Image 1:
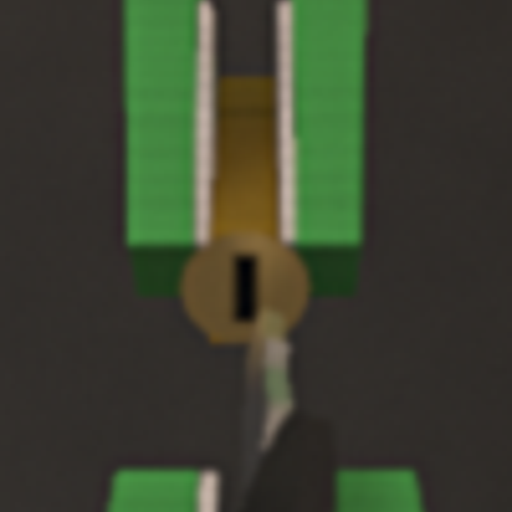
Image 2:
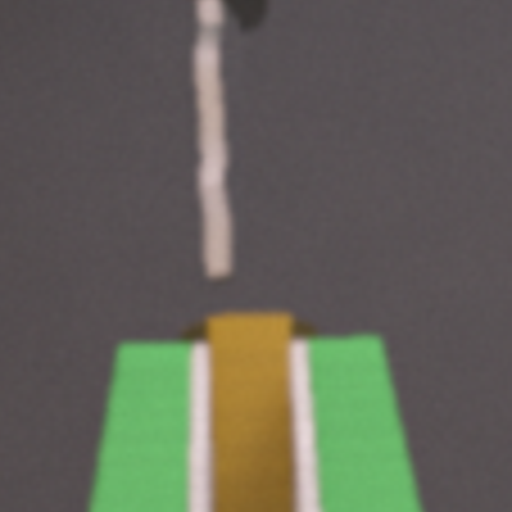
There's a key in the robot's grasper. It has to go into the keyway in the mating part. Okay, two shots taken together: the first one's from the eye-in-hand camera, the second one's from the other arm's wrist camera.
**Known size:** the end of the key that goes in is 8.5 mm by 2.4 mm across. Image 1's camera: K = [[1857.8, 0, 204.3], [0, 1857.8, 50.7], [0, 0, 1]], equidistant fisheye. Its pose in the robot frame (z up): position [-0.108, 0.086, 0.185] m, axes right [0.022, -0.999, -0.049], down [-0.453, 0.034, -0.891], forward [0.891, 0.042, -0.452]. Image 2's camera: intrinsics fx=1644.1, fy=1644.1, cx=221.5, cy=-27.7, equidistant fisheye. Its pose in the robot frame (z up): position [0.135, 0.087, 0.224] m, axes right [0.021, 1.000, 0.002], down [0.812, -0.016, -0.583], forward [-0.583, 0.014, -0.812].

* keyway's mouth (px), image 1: [245, 289]
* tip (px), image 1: [268, 321]
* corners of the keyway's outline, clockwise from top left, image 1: [232, 254], [258, 253], [258, 323], [232, 323]
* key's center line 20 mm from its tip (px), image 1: [268, 417]
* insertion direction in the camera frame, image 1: [0.03, -0.36, 0.93]
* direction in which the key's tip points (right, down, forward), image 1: [0.03, -0.36, 0.93]
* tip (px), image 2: [222, 278]
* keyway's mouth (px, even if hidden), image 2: [249, 336]
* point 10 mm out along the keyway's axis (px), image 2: [246, 247]
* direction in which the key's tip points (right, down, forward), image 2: [0.02, 0.87, -0.50]
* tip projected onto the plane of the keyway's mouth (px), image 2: [224, 338]
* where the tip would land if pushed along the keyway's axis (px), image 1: [268, 292]

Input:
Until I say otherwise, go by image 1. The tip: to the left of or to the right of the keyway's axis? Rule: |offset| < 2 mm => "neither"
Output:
right

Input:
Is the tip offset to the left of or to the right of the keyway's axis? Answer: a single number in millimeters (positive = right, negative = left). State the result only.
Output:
2.6

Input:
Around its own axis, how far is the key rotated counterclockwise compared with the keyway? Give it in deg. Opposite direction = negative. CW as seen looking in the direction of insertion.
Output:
-19
